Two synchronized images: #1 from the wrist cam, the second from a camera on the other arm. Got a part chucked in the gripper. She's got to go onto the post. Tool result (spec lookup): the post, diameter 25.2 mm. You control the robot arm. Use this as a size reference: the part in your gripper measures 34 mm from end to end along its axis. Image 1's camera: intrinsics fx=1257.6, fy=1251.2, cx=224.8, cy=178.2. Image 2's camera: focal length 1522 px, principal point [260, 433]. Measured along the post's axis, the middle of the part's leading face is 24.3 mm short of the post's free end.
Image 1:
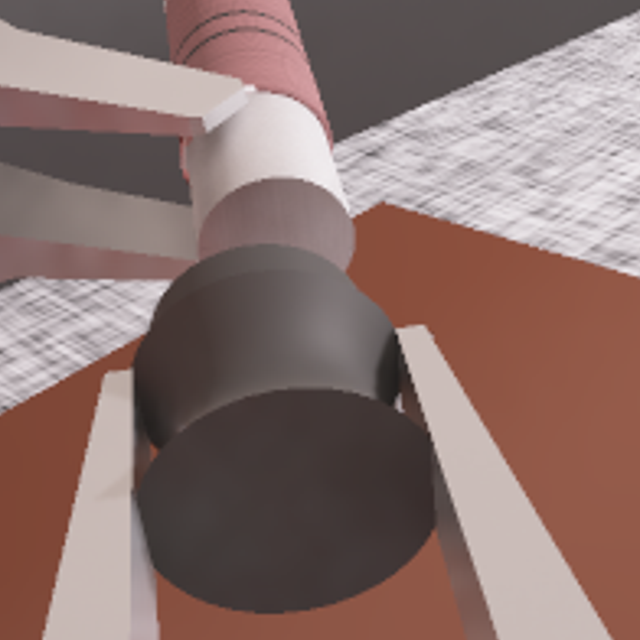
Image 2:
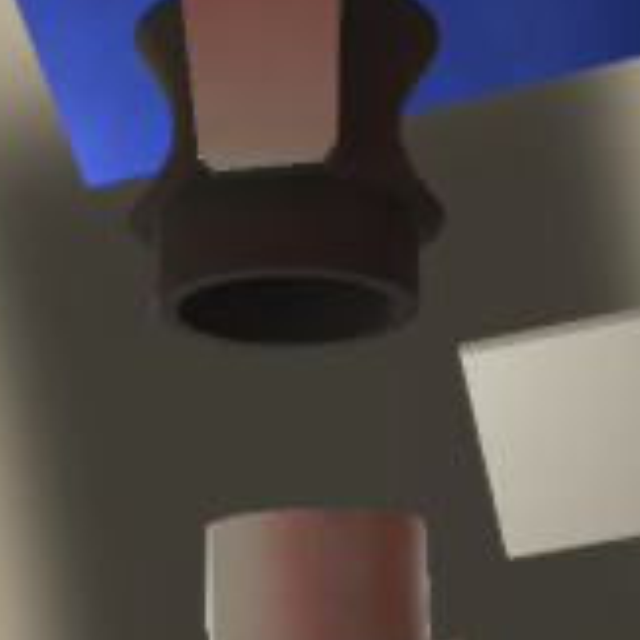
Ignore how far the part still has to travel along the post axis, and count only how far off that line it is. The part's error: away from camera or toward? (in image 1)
Toward the camera.
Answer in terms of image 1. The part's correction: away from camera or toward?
Away from the camera.
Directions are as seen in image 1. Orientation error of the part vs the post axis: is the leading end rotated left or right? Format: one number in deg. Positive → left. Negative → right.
1
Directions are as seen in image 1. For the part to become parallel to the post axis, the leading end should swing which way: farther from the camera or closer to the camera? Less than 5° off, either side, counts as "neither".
neither
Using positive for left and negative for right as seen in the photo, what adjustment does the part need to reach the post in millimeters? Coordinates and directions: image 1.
-5.2 mm
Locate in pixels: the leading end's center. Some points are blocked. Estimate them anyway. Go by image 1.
[257, 332]
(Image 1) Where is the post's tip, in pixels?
[276, 245]
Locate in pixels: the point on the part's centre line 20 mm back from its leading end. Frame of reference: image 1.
[276, 429]
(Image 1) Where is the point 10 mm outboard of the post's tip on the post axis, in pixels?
[284, 281]
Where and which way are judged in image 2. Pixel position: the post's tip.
[316, 527]
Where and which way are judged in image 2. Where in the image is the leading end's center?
[287, 312]
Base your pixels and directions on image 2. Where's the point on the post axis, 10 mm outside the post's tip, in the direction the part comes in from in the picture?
[313, 442]
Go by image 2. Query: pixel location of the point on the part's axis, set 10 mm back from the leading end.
[286, 230]
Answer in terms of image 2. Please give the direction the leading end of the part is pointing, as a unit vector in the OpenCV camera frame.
[0.00, 0.97, -0.23]
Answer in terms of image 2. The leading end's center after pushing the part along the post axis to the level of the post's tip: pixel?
[292, 520]
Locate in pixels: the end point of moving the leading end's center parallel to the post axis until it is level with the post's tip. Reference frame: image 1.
[241, 239]
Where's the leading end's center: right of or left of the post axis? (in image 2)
left
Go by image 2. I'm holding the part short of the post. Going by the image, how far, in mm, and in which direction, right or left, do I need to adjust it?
2.7 mm, right
